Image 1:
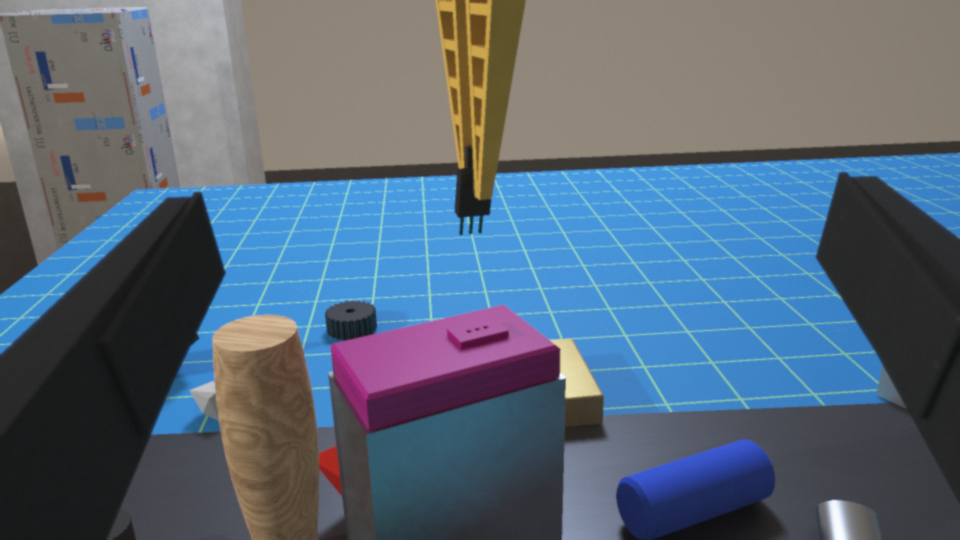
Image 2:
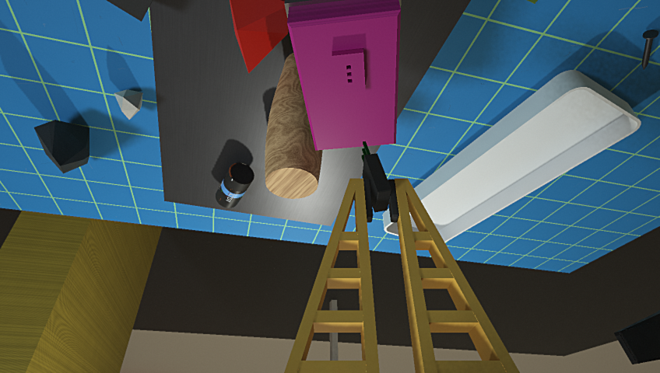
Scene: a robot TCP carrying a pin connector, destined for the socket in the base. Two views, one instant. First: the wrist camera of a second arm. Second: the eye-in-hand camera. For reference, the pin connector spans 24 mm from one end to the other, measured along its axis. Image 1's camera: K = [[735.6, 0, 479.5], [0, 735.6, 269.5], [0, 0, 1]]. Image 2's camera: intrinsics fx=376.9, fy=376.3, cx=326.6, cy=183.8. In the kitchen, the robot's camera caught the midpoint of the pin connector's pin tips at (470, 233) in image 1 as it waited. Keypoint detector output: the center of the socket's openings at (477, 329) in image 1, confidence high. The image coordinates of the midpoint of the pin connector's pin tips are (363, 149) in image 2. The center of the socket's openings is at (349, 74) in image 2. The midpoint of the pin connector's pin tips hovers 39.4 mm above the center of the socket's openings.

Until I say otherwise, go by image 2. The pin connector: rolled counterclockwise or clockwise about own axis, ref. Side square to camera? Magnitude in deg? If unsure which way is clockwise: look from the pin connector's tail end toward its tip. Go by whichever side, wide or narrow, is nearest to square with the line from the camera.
Clockwise, 18°

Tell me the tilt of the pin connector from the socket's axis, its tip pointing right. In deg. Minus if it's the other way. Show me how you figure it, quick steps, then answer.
Tip at (363, 149)
20 mm back along its center line: (379, 191)
If it were straight, that would be at (367, 194)
The difference has a component of 12.3 px right
At about 3.02 px/mm, that's 12.3 / 3.02 = 4.1 mm
Its tail end leans asin(4.1 / 20) = 12° that way, so its tip points left
Answer: -12

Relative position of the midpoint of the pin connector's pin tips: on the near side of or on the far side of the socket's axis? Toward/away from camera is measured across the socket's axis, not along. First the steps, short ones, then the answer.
Image 2: tip at (363, 149), socket at (349, 74)
Image 1: tip at (470, 233), socket at (477, 329)
Let g be the gap along the axis, d the offset away from image 2's camera, and s the offset to the right in image 2
s ≈ 3.4 mm
In image 2 it looks 26.6 mm out along the axis: 0.61 g + 0.79 d - 0.01 s = 26.6
In image 1 it looks 33.3 mm out along the axis: 0.9 g - 0.19 d - 0.4 s = 33.3
Solving: g = 39.2 mm, d = 3.4 mm
Answer: Far side

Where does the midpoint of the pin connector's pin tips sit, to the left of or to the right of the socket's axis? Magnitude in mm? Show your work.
Tip at (363, 149), socket at (349, 74)
Gap along the axis ≈ 39.4 mm
Pushed straight in, it lands at (357, 80)
Its miss has a component of 8.0 px right
Scale that way ≈ 2.37 px/mm
Offset = 8.0 / 2.37 = 3.4 mm
Answer: Right, 3.4 mm

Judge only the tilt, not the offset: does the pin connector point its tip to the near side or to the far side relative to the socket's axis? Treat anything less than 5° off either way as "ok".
ok
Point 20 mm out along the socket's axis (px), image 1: (476, 279)
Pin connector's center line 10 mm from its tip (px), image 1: (472, 208)
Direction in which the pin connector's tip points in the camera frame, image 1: [-0.08, 0.84, 0.53]
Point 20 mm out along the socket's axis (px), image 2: (351, 106)
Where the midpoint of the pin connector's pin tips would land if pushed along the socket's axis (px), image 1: (473, 334)
